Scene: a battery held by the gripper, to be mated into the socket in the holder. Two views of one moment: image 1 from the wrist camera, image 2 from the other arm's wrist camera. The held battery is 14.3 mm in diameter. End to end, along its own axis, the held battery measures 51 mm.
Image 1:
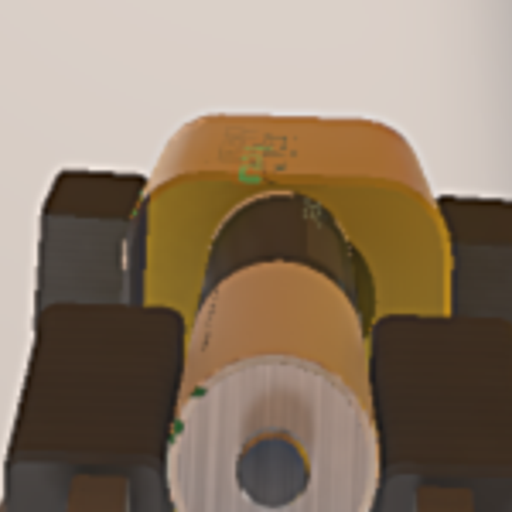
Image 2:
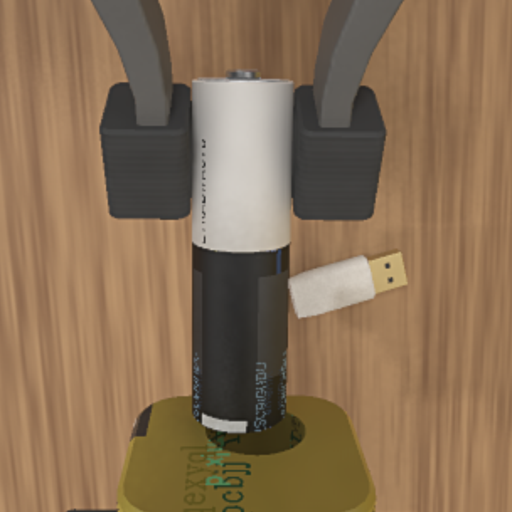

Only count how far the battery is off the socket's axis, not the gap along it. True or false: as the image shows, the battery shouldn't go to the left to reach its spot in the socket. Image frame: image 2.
True
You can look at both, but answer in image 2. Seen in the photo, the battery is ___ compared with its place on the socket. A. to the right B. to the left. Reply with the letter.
B
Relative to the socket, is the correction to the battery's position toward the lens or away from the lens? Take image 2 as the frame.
Toward the lens
